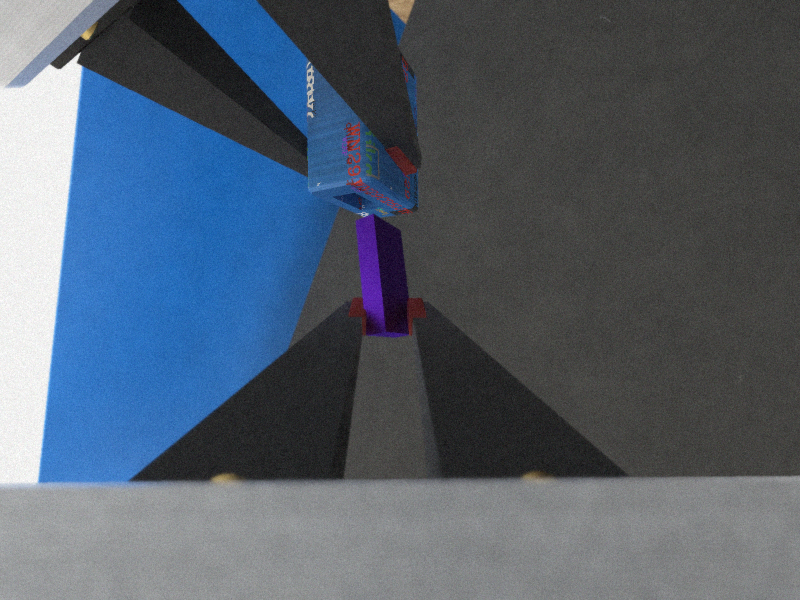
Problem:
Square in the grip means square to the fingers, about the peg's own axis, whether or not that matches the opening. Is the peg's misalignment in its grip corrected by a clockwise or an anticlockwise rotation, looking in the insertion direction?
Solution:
Clockwise
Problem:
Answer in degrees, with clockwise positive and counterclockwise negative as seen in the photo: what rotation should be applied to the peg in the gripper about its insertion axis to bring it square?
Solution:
+32°
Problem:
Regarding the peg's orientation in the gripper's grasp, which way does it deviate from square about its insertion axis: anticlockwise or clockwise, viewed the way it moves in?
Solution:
Anticlockwise
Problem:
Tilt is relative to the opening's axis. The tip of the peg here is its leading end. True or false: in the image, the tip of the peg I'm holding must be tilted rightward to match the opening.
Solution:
True
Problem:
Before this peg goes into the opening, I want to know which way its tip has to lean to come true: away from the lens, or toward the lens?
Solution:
Toward the lens
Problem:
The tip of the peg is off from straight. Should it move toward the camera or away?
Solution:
toward
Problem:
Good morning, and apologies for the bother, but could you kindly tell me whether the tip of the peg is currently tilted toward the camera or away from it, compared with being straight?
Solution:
Away
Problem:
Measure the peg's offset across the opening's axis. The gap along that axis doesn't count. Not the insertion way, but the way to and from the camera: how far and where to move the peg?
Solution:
14 mm farther from the camera
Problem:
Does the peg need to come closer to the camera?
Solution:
No.
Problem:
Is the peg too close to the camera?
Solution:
Yes.
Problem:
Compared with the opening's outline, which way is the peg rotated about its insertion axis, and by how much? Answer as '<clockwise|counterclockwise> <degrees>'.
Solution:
counterclockwise 4
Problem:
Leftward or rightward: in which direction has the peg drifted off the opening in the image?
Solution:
Rightward
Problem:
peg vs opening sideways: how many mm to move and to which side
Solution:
8 mm, left
